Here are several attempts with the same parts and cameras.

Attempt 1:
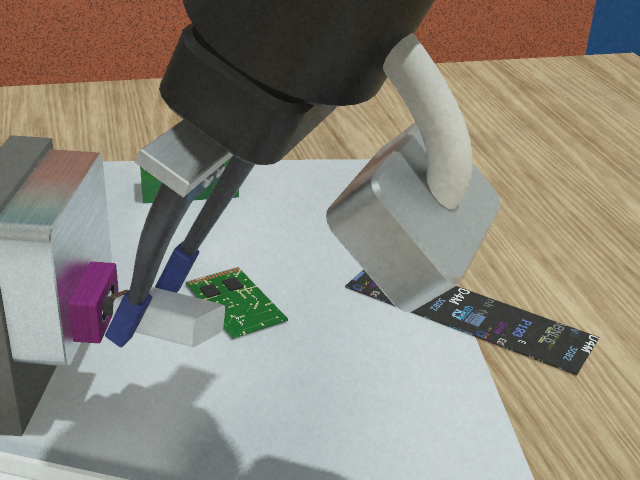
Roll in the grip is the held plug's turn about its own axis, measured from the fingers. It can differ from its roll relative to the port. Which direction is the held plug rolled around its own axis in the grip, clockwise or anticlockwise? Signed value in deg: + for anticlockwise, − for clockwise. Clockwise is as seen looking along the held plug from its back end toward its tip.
-18.5
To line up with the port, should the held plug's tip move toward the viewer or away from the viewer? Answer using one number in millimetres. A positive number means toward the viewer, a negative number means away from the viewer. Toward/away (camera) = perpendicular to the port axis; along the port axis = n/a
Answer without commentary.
-9
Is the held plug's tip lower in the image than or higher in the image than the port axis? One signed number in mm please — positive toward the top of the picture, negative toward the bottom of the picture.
1
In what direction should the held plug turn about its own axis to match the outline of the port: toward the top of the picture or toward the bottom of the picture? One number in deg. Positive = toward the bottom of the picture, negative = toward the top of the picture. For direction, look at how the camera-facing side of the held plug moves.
18.5
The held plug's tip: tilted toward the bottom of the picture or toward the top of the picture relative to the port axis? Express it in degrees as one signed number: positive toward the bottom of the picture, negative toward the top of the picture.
-9.0
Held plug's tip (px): [115, 301]
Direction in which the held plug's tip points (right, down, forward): [-0.92, -0.20, 0.33]

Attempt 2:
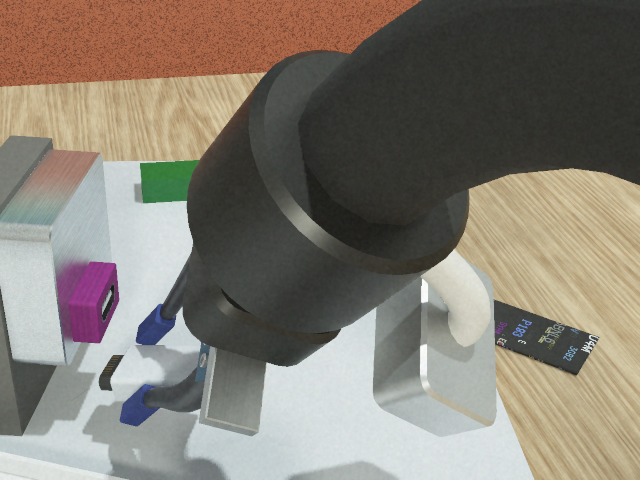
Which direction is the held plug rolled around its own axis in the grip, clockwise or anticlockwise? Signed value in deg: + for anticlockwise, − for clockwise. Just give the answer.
-28.5
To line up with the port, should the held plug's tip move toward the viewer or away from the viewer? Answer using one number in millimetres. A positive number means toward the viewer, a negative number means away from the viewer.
5
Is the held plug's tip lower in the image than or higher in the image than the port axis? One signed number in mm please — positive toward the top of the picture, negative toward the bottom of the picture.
-31
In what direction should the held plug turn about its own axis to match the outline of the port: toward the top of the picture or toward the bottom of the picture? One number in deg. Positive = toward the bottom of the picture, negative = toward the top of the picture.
1.1
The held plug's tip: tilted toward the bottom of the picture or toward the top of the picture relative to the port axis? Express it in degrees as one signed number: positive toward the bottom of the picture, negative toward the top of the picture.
3.7
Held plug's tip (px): [107, 372]
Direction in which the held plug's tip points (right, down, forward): [-0.98, 0.02, 0.21]

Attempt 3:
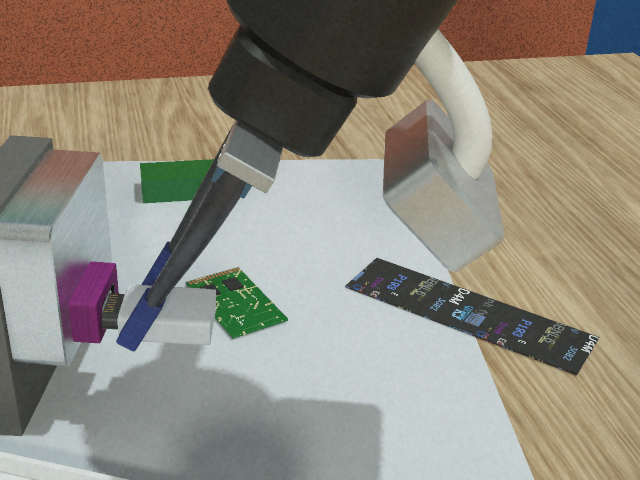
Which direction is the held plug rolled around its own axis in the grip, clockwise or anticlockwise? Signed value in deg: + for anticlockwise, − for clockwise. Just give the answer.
-0.1
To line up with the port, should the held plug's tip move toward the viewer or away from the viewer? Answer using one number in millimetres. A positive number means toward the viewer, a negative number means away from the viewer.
-8
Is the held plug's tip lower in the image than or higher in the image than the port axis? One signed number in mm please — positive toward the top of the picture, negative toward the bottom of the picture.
-4
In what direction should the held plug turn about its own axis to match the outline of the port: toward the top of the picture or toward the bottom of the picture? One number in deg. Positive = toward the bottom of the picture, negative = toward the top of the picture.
0.0
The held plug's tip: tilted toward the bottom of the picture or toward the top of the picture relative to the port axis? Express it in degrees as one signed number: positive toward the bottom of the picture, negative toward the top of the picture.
0.8
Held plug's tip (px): [106, 310]
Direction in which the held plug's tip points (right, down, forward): [-1.00, -0.06, -0.05]
